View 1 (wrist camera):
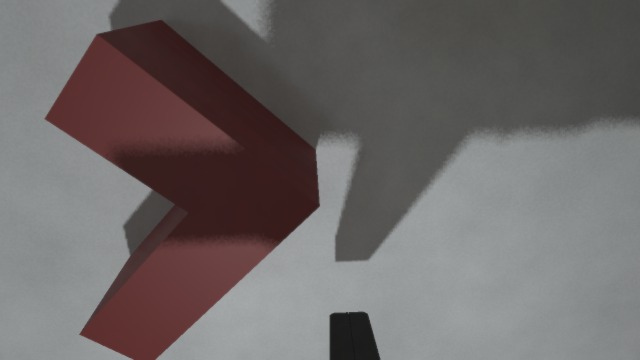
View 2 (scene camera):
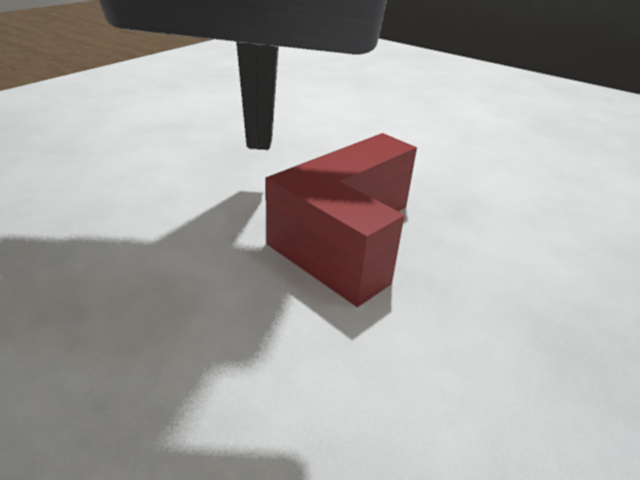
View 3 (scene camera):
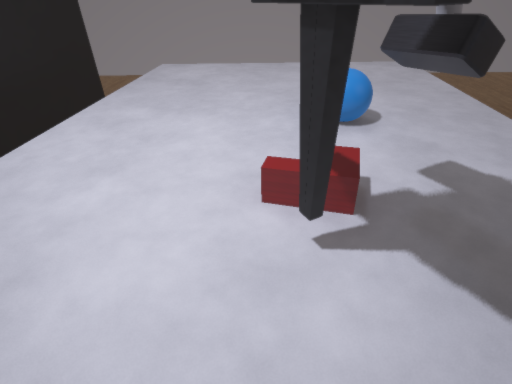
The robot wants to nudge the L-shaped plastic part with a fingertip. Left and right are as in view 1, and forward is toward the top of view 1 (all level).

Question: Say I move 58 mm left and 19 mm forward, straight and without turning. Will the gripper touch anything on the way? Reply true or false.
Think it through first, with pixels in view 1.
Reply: Path of the gripper's tip: [347, 321] to [142, 280]
Height above the table: 23 mm to 23 mm
After 34 mm, a finger hits the L-shaped plastic part at [205, 312].
Answer: true

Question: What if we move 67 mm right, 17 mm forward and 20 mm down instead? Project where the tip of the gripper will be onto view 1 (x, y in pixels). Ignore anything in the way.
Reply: [539, 233]

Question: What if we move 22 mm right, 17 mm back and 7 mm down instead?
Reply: [408, 337]
